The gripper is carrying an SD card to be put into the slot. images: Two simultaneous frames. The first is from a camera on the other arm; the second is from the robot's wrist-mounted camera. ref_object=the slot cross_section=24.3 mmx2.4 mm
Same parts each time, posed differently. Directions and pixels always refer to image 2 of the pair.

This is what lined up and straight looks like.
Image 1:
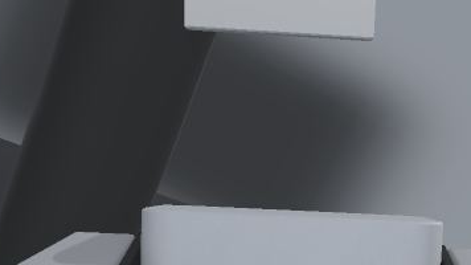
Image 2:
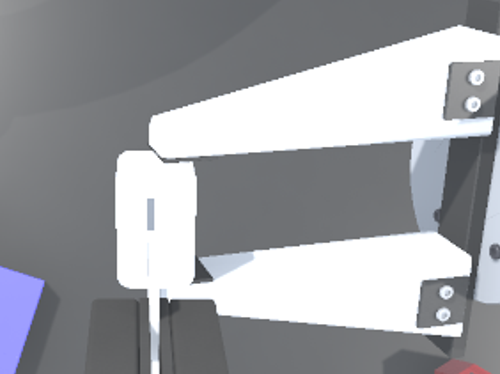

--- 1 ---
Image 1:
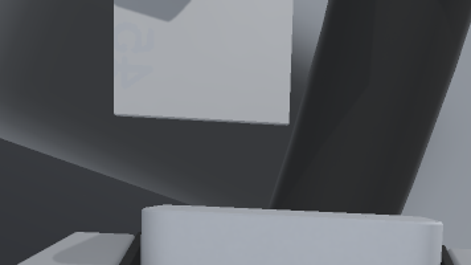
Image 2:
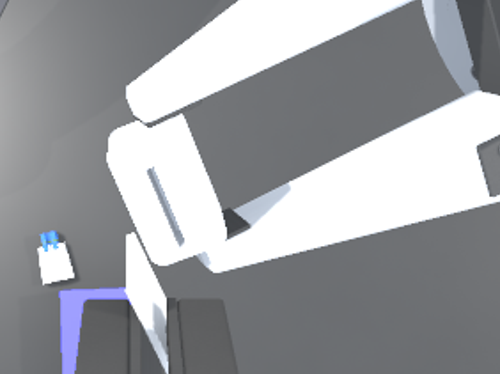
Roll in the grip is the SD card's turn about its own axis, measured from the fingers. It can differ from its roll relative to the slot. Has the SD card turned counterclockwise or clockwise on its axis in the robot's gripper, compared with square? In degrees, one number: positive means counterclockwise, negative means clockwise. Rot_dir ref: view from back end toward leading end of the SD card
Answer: 24
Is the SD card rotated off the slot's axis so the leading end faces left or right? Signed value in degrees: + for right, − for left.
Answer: 0
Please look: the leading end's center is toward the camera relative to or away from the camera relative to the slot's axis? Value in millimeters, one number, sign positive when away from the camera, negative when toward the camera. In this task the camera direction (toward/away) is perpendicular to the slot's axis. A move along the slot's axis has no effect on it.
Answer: 13
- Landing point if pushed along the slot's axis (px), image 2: (148, 253)
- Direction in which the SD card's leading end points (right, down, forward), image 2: [0.00, -0.36, 0.93]

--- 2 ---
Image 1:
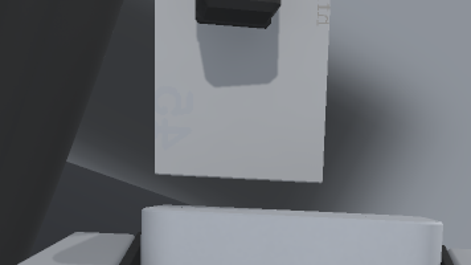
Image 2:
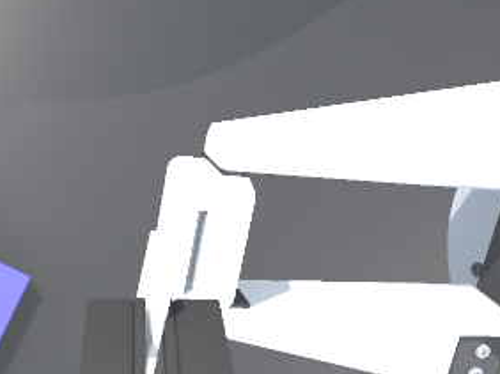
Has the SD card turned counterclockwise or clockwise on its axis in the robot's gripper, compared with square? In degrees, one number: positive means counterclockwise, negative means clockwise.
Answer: -11
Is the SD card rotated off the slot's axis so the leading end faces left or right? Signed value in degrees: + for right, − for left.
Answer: -4
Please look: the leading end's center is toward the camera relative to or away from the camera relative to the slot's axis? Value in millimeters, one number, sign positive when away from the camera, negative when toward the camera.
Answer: 2
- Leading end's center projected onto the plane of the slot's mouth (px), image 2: (145, 265)
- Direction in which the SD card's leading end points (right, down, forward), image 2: [-0.08, -0.36, 0.93]
